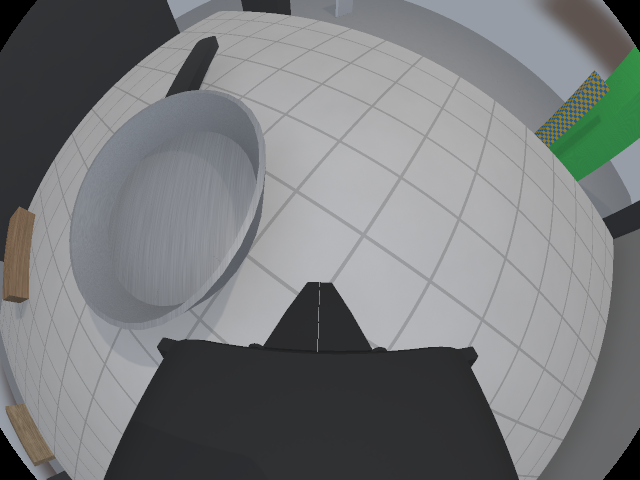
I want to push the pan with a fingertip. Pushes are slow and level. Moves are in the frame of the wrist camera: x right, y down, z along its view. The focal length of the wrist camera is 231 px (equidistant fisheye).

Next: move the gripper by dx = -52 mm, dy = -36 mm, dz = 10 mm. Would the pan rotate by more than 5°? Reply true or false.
false

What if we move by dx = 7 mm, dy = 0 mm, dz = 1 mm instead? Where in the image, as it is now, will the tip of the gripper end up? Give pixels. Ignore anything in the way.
(333, 287)
